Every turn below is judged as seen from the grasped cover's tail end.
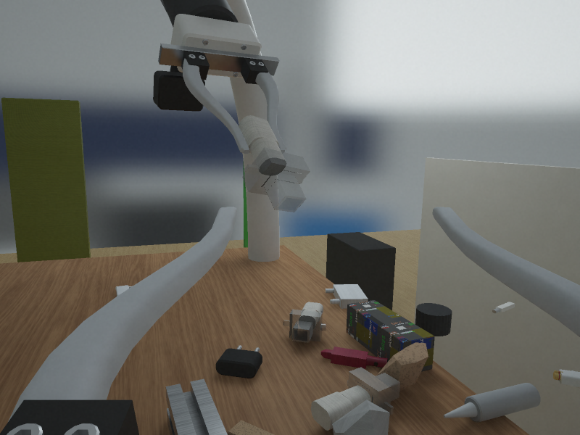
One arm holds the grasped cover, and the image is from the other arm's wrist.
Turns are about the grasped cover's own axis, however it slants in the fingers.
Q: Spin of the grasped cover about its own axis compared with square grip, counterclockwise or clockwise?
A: counterclockwise
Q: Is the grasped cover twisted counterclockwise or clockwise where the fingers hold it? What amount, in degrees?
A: counterclockwise, 15.2°
